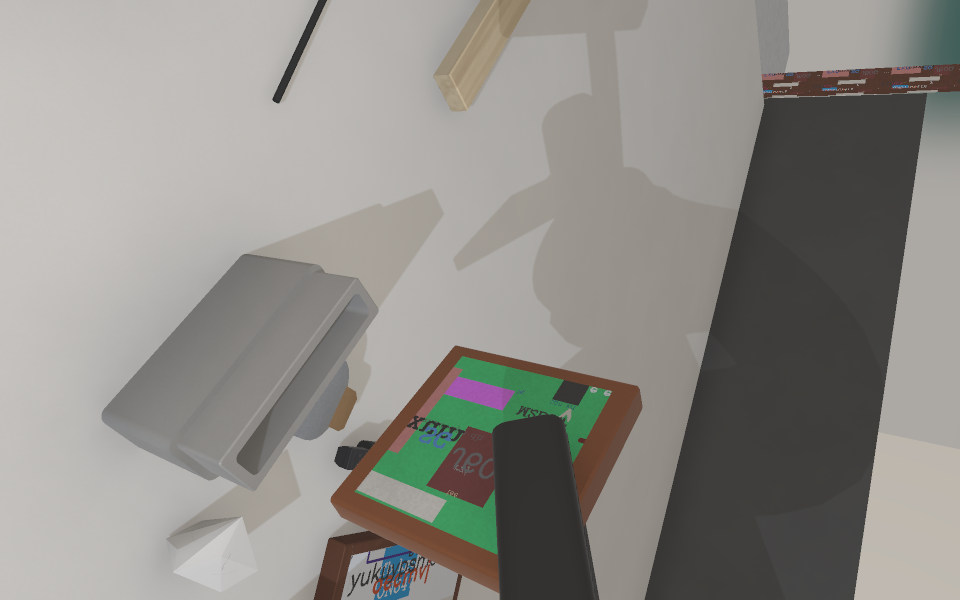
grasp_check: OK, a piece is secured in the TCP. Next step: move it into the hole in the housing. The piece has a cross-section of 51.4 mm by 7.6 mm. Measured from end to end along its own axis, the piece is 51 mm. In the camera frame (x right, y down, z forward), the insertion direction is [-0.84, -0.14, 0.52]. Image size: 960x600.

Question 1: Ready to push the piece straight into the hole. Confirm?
Not yet. Swing the piece's rear end 2.2° away from the viewer, pivoting on its leading end. Turn it 10.2° anticlockwise, as seen from its rear end. Shift the piece 4.0 mm toward the top of the picture and 9.0 mm toward the viewer. Then slide it straight in.
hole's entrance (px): [309, 378]
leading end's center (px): [402, 423]
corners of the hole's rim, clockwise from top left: [356, 291], [371, 311], [255, 477], [233, 459]
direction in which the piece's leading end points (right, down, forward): [-0.82, -0.14, 0.56]
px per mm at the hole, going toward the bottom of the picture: 4.0
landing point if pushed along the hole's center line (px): [327, 399]
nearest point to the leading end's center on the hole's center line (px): [386, 400]
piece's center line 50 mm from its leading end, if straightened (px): [593, 482]
